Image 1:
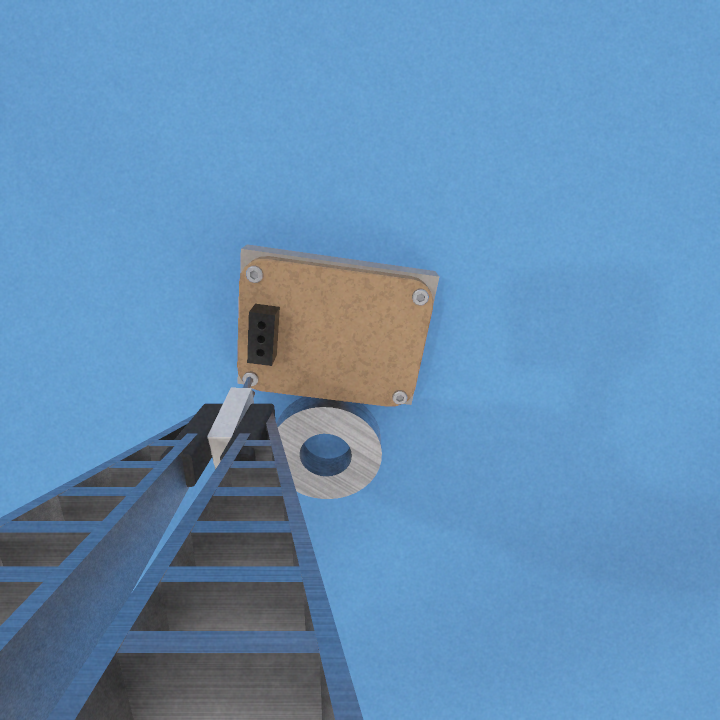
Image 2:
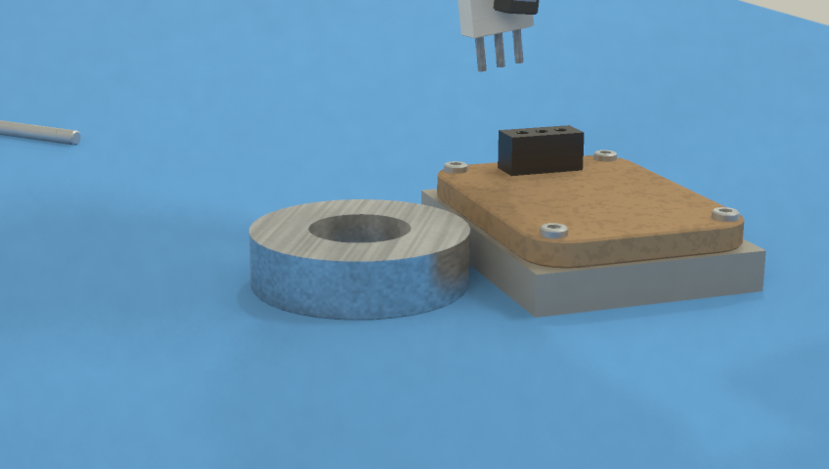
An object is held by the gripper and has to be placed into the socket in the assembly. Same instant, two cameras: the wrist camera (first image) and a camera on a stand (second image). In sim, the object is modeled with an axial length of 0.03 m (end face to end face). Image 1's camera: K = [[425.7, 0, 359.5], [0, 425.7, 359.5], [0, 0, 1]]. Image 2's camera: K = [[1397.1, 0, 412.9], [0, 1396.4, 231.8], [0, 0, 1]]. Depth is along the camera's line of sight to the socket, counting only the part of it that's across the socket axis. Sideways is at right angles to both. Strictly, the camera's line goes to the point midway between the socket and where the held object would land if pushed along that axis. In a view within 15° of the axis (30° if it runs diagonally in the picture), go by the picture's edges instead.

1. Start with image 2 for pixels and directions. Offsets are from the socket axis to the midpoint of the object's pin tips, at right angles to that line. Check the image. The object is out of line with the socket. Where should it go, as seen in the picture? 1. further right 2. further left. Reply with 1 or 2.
1

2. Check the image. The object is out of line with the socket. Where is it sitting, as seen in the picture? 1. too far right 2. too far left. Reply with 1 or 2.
2

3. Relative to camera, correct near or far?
Far

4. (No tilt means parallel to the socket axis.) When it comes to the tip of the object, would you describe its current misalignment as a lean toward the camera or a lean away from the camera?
Away

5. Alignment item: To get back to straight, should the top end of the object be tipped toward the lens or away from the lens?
The top end should be tipped 3° away from the lens.

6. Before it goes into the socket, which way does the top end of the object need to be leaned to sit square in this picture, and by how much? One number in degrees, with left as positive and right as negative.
-6°

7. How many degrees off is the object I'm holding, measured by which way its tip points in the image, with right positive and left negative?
6°

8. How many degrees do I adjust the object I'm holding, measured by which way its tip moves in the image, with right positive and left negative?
-6°
